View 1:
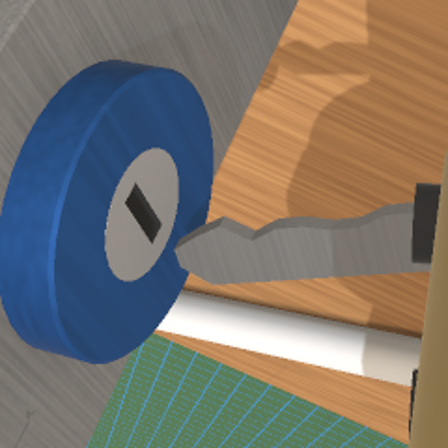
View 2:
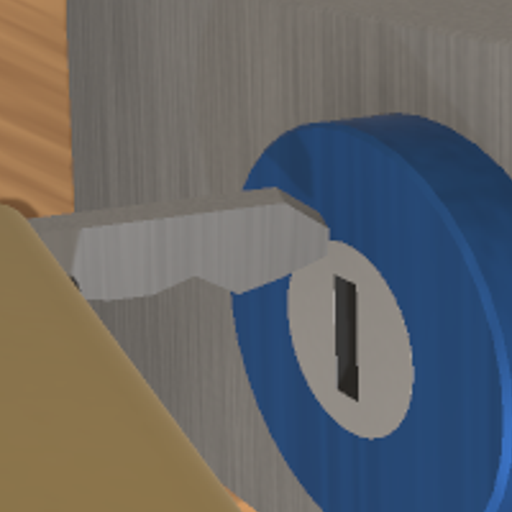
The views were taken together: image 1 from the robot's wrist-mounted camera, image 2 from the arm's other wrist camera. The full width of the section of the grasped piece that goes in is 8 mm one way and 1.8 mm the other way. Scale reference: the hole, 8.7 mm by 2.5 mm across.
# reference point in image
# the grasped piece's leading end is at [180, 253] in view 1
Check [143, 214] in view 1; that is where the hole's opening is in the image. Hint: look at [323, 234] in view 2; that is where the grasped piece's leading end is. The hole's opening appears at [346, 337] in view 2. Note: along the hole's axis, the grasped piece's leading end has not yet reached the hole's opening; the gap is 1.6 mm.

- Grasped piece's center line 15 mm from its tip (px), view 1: [310, 243]
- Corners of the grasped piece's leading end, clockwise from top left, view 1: [179, 239], [185, 256], [180, 267], [174, 249]
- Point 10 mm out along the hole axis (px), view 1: [229, 232]
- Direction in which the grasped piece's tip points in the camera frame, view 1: [-0.97, 0.11, 0.21]
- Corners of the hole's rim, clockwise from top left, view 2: [334, 273], [357, 284], [359, 402], [336, 389]
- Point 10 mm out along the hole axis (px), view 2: [215, 355]
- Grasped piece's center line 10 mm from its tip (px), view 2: [177, 251]
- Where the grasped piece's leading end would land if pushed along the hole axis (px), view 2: [344, 231]
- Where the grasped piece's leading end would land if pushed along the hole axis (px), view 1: [167, 250]
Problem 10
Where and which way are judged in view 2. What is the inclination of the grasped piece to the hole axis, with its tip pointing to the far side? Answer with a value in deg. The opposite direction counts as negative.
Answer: -15.4
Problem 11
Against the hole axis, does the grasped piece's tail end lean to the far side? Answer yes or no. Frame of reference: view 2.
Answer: Yes
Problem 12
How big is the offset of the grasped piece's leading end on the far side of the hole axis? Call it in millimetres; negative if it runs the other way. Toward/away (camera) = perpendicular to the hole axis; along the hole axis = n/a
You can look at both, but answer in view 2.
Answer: -2.9
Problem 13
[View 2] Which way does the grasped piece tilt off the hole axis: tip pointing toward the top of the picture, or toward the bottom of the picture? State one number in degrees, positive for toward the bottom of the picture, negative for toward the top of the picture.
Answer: 0.9
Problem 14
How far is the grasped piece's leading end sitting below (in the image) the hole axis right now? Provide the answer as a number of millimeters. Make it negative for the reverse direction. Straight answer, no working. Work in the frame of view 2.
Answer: -7.3
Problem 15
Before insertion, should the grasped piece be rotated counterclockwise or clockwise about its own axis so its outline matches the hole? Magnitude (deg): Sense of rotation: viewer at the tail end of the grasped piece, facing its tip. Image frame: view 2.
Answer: 21.9 degrees counterclockwise
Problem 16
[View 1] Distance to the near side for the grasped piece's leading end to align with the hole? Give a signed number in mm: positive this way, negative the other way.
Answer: 7.2
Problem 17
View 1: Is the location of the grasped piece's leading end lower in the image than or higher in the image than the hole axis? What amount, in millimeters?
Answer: 3.1 mm lower
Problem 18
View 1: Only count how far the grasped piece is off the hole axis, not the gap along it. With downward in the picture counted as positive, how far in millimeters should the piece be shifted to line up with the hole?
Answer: -3.1 mm
